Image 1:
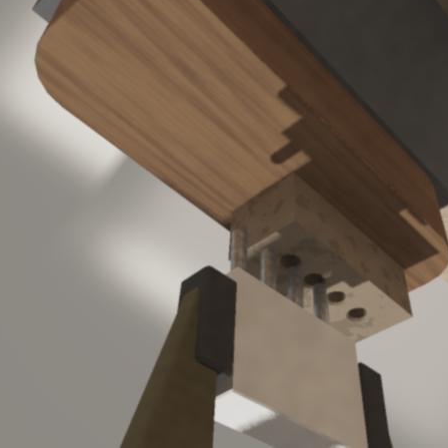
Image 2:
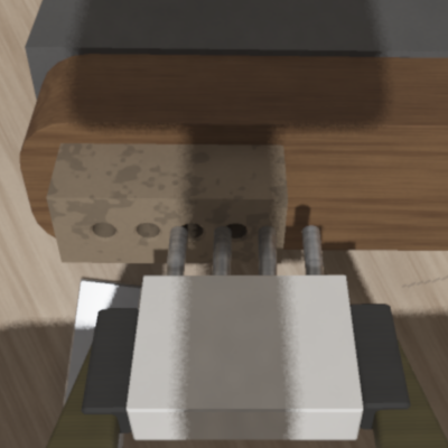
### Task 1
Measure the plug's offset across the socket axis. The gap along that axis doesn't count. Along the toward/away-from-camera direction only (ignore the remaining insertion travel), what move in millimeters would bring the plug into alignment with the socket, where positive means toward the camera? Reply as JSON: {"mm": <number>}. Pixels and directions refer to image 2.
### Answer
{"mm": -1}
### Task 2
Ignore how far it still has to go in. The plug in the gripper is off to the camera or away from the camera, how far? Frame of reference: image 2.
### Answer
To the camera, 1 mm.
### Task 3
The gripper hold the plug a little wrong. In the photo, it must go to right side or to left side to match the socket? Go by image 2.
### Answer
Left side
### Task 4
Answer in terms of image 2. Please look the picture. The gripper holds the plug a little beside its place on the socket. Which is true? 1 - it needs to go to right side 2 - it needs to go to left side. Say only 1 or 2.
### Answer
2
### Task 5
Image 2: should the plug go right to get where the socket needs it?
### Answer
no
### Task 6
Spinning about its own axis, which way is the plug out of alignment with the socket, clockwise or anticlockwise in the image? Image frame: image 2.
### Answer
It's out anticlockwise.
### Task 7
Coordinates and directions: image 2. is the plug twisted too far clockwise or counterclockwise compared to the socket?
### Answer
counterclockwise
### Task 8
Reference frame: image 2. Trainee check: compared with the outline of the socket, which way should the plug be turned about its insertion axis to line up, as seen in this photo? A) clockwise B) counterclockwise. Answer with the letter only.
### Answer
A
